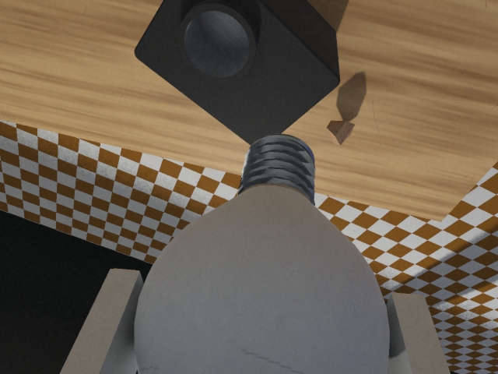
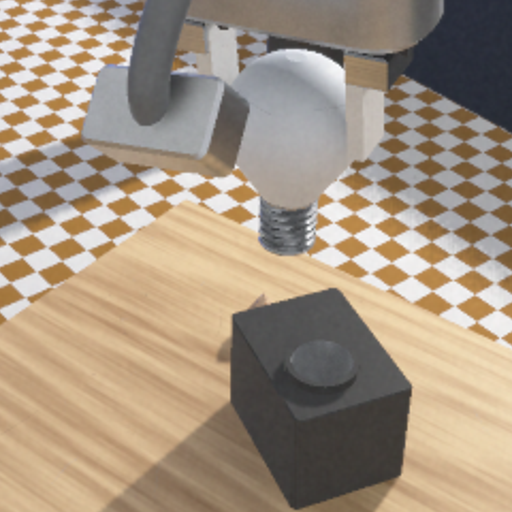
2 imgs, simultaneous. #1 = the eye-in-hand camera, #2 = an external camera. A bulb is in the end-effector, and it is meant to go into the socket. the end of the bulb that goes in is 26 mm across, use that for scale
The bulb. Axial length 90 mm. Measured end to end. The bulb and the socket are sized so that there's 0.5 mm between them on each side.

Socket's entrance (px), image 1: (216, 46)
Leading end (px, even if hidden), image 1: (280, 159)
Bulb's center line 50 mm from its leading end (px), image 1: (264, 282)
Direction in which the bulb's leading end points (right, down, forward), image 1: [0.15, -0.72, 0.68]
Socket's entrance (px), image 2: (322, 360)
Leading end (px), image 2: (286, 240)
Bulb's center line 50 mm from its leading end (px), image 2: (291, 143)
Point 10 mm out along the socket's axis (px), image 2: (323, 343)
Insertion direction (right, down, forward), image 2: [-0.02, 0.83, 0.56]
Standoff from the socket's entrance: 38 mm
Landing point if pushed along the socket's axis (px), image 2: (283, 307)
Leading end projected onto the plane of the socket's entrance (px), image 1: (287, 105)
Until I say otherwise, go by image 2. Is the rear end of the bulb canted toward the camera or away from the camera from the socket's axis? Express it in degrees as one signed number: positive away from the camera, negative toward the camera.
+1.7
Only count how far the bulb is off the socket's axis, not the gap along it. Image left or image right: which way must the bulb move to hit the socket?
Image right
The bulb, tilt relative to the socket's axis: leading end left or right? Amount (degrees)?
Left, 0.7°
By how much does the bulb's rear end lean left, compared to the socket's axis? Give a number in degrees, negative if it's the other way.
-0.7
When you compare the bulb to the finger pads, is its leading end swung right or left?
Left
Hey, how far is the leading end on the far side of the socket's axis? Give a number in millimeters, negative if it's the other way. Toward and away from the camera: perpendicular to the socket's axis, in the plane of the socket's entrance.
+35
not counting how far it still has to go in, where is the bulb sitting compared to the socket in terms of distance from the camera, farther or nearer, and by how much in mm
farther, 35 mm
